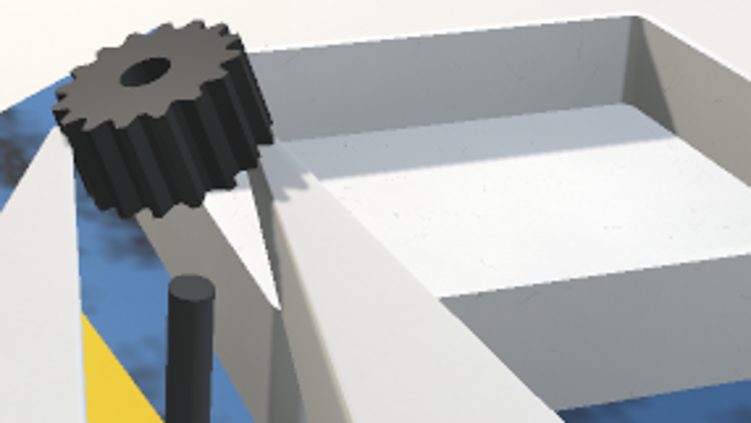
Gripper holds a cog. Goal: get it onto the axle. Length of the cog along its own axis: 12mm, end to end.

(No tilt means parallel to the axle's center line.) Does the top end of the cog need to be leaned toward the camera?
No
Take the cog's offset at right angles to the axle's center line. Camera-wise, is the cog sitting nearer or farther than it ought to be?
nearer
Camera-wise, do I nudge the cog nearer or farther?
farther
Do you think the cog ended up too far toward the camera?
Yes
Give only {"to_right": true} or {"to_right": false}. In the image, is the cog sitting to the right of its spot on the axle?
{"to_right": false}
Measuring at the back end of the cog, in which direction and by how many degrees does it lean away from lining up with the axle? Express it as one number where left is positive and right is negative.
+21.3°
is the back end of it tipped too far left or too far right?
left
